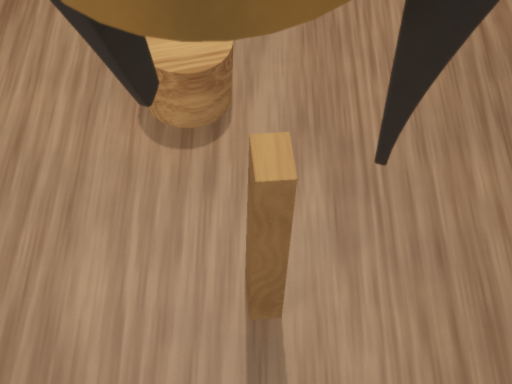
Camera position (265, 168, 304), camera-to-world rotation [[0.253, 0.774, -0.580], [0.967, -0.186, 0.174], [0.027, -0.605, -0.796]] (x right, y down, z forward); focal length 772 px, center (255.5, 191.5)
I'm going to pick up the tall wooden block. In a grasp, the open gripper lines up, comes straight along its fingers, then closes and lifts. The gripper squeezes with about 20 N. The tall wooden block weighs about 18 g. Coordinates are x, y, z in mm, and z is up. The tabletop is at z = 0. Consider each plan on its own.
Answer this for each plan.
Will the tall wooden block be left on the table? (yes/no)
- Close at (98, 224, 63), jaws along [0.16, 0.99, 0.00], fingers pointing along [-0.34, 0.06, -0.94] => no
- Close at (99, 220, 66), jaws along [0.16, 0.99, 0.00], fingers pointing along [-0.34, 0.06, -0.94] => no
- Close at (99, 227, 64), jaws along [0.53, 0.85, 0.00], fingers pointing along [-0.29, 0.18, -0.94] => no
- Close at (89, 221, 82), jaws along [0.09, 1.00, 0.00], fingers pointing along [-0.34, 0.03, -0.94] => no
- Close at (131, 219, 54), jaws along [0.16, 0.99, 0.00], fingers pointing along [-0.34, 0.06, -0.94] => yes
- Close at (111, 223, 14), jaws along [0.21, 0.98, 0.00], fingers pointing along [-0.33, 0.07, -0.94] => no
